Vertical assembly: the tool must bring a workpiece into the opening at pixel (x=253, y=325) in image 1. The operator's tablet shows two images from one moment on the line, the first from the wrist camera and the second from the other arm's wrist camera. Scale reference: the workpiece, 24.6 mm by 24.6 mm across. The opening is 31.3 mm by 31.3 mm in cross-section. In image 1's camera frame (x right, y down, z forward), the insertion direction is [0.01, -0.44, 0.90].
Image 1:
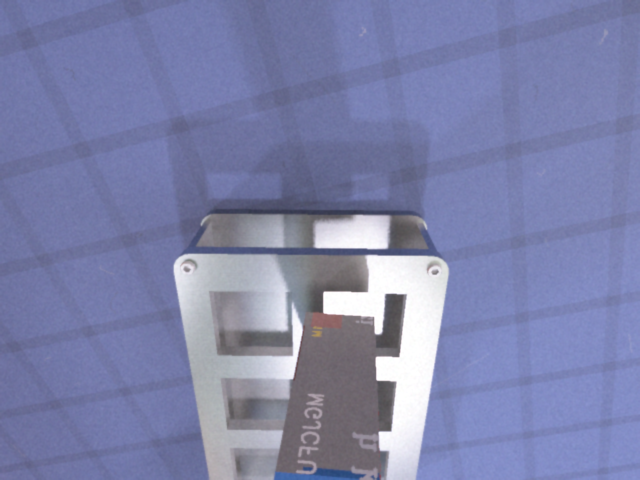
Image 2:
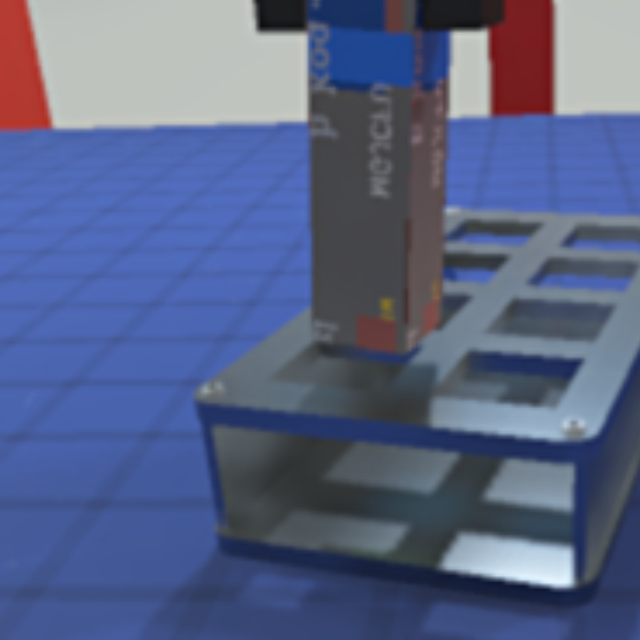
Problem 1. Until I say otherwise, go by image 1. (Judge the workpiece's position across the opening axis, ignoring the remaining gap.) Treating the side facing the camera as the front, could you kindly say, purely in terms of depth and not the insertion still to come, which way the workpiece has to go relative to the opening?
Toward the back
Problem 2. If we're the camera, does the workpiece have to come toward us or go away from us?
away from us
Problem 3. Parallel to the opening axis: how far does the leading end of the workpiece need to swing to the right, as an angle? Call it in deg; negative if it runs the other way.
-4
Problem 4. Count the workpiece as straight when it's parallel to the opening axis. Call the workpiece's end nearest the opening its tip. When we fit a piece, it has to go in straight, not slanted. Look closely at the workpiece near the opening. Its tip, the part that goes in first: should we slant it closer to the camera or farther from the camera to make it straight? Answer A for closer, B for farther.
B
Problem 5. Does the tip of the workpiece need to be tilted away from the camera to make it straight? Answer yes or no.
yes
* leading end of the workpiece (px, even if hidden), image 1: (339, 339)
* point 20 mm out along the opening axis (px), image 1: (244, 360)
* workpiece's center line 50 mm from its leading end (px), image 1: (330, 465)
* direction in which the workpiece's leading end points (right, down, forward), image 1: [0.09, -0.47, 0.88]
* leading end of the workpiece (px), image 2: (378, 332)
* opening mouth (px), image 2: (509, 376)
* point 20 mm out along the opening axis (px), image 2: (507, 298)
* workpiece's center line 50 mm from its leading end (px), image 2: (380, 126)
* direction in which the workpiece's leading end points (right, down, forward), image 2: [-0.05, 0.90, 0.43]
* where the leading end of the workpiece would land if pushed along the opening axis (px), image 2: (381, 367)
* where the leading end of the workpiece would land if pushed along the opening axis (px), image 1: (338, 323)
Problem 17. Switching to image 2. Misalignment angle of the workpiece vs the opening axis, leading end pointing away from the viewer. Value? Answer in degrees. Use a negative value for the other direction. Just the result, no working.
0
